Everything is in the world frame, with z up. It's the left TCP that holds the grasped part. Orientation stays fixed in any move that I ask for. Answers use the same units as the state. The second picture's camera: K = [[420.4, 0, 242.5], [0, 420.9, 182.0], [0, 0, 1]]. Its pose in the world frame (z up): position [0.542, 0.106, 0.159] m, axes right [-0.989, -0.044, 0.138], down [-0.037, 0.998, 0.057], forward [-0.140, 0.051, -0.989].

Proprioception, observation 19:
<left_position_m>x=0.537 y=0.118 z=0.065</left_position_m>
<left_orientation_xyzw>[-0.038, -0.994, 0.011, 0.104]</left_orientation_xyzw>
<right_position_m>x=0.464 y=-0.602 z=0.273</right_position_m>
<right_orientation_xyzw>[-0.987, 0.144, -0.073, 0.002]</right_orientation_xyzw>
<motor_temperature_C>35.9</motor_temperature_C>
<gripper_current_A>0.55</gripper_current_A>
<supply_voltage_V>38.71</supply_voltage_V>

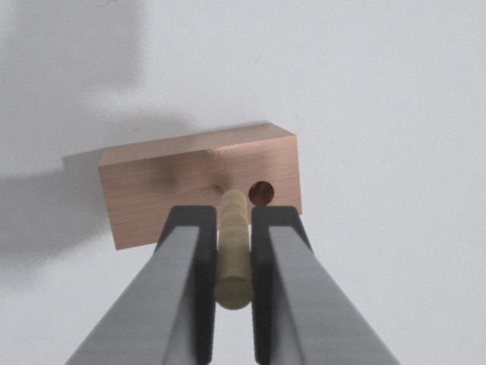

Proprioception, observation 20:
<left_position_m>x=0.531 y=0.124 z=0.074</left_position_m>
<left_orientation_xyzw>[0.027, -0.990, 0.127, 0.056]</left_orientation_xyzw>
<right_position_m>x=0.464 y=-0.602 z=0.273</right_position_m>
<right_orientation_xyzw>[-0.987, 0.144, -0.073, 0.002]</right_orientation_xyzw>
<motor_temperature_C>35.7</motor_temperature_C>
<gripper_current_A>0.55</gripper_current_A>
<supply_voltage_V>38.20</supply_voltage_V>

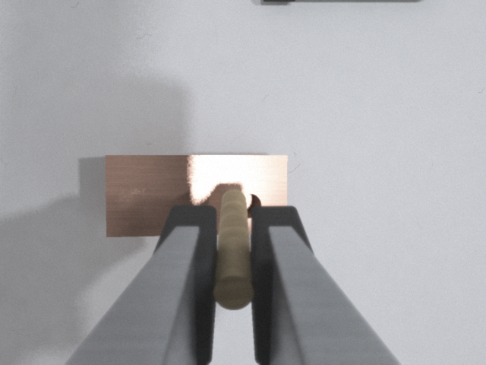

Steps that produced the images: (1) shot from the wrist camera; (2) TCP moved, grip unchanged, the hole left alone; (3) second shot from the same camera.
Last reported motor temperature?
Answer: 35.7 C
